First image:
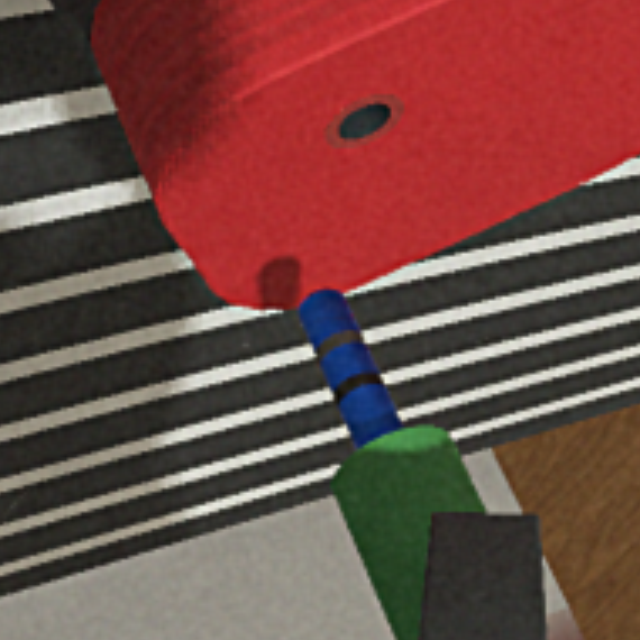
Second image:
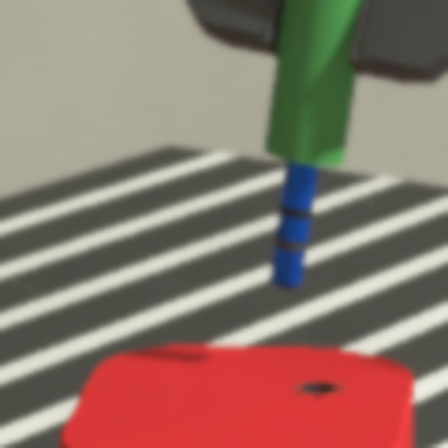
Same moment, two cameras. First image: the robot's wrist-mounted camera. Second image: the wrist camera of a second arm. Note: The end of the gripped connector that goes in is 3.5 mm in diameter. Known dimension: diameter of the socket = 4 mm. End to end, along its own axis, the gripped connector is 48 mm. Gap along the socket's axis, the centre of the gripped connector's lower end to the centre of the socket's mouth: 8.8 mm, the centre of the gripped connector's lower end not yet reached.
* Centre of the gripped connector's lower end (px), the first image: (318, 299)
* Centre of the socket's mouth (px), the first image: (364, 121)
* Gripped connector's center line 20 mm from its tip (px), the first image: (427, 542)
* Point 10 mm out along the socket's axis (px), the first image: (423, 237)
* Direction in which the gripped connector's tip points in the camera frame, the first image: [-0.39, -0.83, 0.39]
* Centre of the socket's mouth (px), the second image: (318, 388)
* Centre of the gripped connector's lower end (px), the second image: (284, 285)
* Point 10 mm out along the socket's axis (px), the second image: (319, 295)
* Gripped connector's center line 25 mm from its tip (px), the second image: (319, 49)
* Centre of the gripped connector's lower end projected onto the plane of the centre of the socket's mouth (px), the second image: (284, 365)
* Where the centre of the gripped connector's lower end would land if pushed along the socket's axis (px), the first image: (272, 199)
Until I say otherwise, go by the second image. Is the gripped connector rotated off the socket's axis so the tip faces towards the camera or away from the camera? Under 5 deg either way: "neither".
neither
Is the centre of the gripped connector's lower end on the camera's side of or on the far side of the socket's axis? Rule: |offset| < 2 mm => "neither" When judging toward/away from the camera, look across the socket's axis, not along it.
Far side
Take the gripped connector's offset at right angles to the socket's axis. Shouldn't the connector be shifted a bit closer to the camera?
Yes
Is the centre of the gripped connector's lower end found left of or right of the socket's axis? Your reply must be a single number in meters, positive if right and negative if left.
-0.0036
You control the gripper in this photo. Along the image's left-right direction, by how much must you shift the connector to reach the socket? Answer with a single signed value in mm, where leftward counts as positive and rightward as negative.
-3.6 mm
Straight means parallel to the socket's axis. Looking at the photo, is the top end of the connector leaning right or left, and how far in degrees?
Right, 8°
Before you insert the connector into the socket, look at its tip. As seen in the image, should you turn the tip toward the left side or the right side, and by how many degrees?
The right side, 8 degrees
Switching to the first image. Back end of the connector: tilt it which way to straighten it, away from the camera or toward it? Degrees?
Away from the camera, 8°
